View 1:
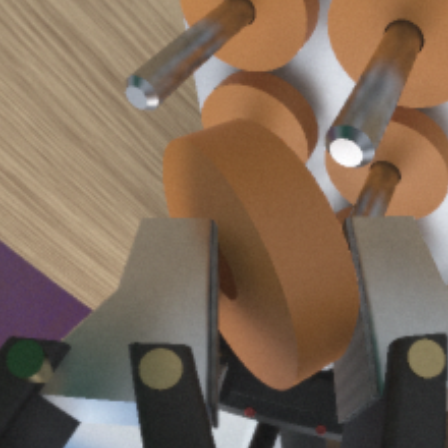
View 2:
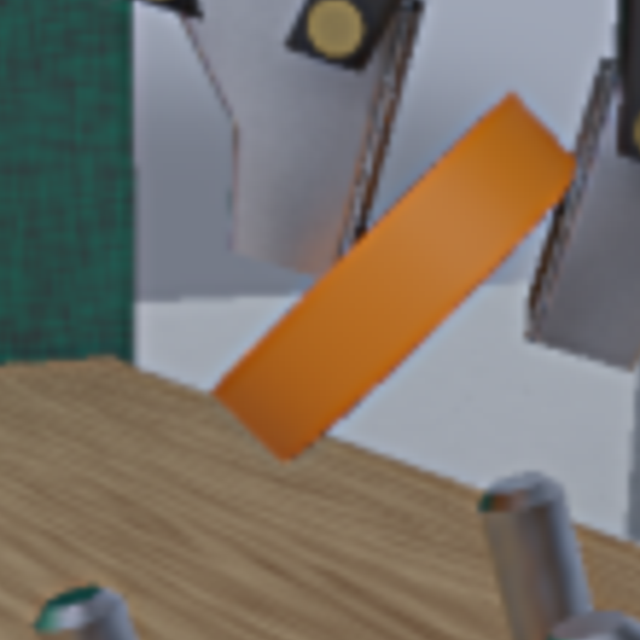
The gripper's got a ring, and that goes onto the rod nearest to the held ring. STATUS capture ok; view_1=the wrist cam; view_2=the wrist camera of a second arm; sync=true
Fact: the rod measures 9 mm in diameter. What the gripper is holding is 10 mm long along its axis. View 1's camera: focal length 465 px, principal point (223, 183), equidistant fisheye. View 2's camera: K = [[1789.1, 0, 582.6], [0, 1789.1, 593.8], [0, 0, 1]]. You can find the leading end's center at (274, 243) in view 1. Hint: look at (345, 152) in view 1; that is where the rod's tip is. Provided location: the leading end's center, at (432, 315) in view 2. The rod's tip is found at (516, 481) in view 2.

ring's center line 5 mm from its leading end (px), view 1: (246, 256)
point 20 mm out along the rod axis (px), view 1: (298, 240)
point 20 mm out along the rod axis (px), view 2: (469, 286)
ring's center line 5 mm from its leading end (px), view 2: (394, 276)
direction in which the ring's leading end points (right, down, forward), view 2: [0.69, 0.69, 0.22]
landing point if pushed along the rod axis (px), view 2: (479, 503)
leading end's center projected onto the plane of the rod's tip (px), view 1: (321, 165)
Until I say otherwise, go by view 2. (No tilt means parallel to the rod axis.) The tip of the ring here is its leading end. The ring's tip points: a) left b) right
b
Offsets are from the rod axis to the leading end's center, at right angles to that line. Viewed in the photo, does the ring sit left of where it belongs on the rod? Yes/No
Yes
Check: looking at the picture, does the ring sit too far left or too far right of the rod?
Too far left
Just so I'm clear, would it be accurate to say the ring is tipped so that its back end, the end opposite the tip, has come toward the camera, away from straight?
No
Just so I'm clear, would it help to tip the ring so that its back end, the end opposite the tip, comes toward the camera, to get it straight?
Yes
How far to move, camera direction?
5 mm away from the camera.
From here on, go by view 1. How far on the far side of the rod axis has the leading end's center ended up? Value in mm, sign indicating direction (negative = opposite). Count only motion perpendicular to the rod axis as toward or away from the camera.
6
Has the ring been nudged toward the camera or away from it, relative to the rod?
Away from it
